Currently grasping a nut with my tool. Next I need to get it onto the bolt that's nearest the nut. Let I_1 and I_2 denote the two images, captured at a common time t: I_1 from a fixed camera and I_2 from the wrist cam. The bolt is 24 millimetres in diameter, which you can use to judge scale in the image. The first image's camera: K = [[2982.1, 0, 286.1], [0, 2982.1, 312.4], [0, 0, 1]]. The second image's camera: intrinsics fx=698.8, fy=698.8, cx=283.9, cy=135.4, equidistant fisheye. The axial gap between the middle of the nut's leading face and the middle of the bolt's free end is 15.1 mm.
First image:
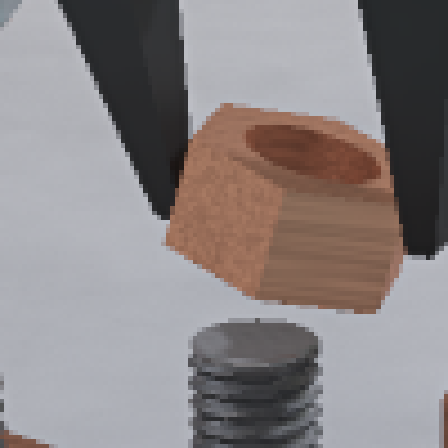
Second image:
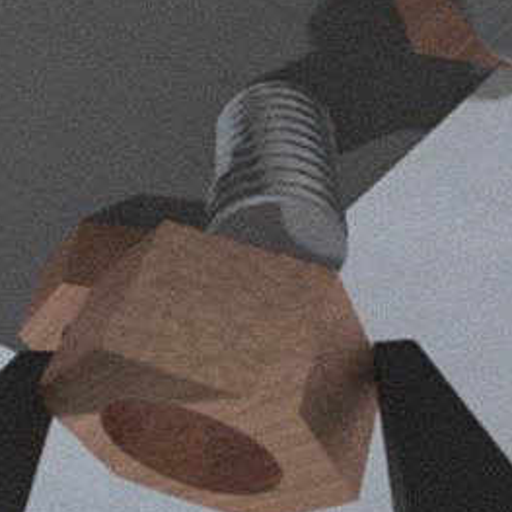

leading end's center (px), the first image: (282, 260)
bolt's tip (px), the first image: (254, 338)
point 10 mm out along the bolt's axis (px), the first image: (253, 284)
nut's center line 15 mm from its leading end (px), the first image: (304, 182)
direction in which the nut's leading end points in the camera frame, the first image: [-0.25, 0.89, 0.37]
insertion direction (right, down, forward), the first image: [0.01, 0.95, 0.31]
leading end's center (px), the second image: (235, 330)
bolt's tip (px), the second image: (275, 254)
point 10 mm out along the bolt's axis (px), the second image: (276, 300)
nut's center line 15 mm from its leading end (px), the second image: (202, 417)
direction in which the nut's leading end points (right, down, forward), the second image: [0.25, -0.60, 0.76]
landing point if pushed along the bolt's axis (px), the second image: (239, 258)
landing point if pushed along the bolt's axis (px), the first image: (284, 342)

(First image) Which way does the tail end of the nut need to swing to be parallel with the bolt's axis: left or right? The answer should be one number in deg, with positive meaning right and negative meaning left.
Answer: -15

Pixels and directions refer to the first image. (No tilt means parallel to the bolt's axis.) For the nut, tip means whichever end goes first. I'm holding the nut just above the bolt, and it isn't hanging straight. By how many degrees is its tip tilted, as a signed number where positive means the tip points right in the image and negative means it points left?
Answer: -15°

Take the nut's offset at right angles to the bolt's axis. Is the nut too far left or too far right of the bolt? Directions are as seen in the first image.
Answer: right

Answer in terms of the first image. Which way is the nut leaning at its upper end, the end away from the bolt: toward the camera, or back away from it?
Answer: Toward the camera

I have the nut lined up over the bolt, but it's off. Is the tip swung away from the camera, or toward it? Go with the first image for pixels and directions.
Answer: Away from the camera.

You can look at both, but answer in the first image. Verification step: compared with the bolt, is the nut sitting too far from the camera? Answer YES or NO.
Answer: NO

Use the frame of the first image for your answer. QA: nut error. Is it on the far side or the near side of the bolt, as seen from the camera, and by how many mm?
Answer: Near side, 3 mm

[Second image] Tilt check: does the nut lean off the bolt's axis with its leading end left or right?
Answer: right
